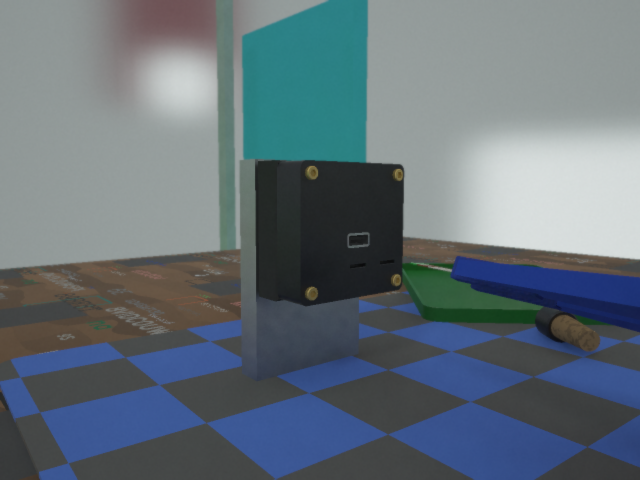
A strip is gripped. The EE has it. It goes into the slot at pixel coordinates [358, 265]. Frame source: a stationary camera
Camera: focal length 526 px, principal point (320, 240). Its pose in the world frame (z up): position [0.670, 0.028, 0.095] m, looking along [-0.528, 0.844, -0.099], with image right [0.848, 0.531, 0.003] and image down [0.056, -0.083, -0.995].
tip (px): (416, 263)
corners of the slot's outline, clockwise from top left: (350, 265), (366, 263), (366, 266), (350, 268)
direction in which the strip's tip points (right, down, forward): [-0.63, -0.13, 0.76]
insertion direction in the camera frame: [-0.63, -0.08, 0.77]
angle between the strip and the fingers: 0 degrees
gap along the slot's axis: 29.9 mm
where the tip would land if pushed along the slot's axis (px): (368, 256)
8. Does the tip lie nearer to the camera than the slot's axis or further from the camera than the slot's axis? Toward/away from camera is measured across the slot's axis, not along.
further
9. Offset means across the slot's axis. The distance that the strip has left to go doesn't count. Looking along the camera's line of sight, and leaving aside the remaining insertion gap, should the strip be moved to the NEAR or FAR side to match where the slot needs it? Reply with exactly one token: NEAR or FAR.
NEAR
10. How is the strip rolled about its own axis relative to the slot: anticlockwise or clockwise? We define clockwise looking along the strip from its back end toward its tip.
clockwise
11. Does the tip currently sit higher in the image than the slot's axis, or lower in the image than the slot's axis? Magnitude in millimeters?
higher, 5.2 mm
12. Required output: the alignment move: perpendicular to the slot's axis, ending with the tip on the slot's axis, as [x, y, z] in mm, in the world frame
[-2.0, -5.9, -4.0]
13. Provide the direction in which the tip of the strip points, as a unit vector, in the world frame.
[-0.95, 0.32, 0.05]
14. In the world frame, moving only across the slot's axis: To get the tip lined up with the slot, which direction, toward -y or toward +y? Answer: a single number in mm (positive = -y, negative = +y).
5.9
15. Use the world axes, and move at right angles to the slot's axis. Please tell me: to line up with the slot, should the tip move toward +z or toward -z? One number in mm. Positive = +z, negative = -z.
-4.0
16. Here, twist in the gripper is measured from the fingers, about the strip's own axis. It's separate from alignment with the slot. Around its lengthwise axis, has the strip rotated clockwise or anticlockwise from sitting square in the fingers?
anticlockwise
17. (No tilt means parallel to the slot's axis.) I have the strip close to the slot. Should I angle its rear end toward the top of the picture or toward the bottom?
Top
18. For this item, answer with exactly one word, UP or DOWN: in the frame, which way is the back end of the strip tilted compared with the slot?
DOWN
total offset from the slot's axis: 7.4 mm
